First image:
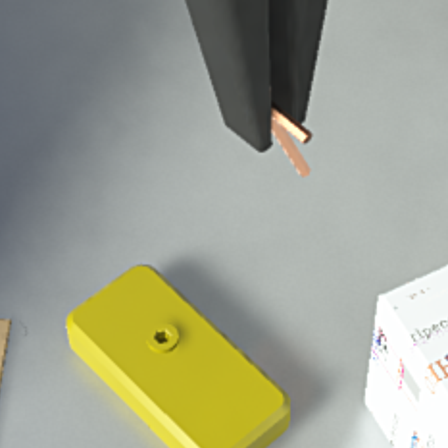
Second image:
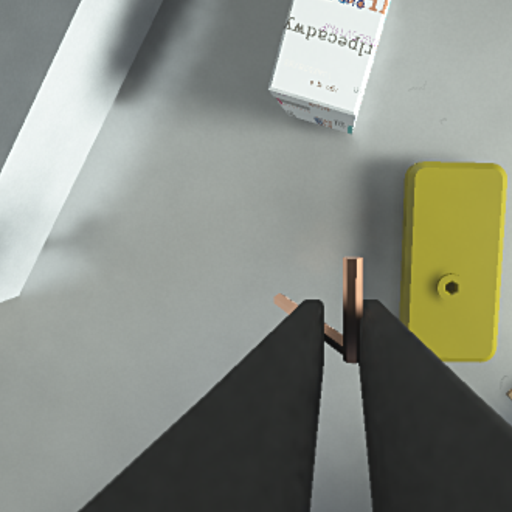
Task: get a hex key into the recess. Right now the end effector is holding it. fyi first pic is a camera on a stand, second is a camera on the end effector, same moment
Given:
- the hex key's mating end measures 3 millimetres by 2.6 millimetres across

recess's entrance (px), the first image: (162, 336)
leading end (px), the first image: (304, 171)
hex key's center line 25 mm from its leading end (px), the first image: (278, 130)
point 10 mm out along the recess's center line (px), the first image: (160, 314)
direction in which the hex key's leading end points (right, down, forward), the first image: [0.21, 0.32, 0.92]
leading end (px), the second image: (279, 299)
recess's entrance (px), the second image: (451, 288)
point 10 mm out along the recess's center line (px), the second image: (458, 295)
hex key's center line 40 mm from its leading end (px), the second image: (345, 346)
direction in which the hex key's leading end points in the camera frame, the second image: [-0.37, -0.14, 0.92]
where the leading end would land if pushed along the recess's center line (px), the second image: (290, 278)
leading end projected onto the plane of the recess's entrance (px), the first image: (301, 238)

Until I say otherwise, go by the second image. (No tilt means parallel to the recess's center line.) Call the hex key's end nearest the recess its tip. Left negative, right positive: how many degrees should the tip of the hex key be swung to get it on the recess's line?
22°

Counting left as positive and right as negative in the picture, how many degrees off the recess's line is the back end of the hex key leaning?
-22°

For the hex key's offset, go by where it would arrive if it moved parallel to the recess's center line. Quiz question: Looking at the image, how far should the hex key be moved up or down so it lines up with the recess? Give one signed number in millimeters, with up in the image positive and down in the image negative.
-2.6 mm

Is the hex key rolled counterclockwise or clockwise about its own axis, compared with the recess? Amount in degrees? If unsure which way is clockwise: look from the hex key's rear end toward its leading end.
Unclear from this view: somewhere between 19 degrees clockwise and 15 degrees counterclockwise. I'd look again from closer, or from another side.

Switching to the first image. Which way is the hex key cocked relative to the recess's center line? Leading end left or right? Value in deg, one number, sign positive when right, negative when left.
16

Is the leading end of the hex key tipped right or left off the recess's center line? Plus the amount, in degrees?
right, 16 degrees
